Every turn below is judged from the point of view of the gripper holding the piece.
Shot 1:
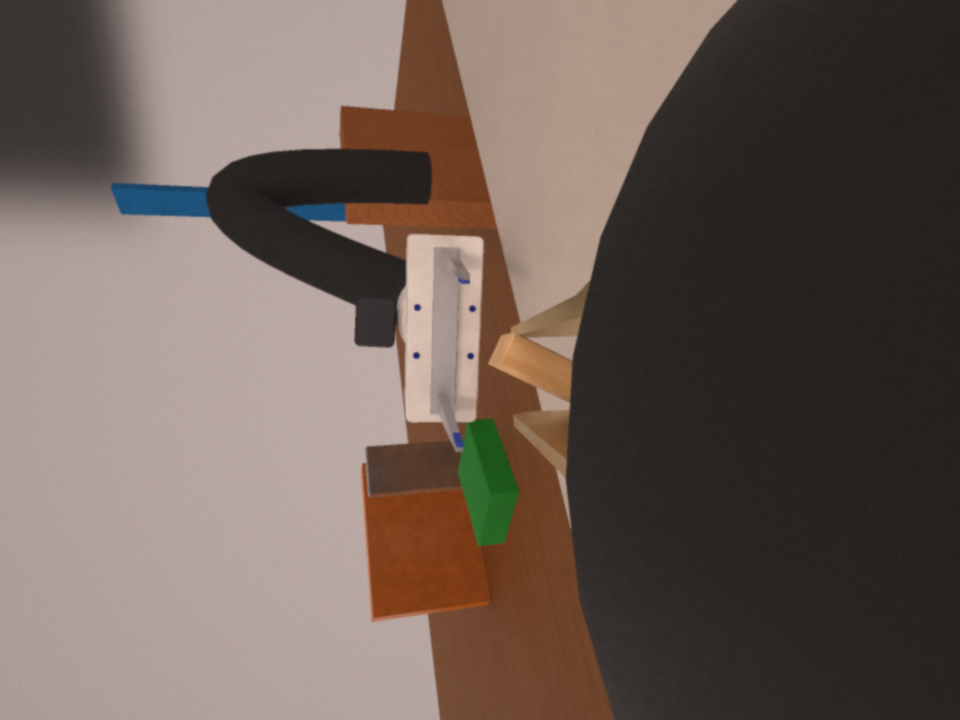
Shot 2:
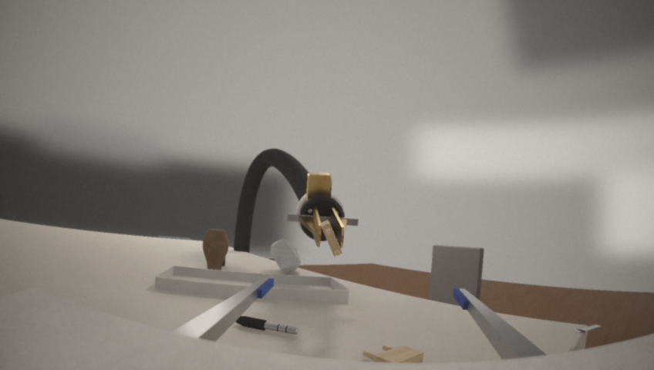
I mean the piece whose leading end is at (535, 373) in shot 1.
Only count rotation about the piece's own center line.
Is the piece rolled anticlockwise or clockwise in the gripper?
clockwise
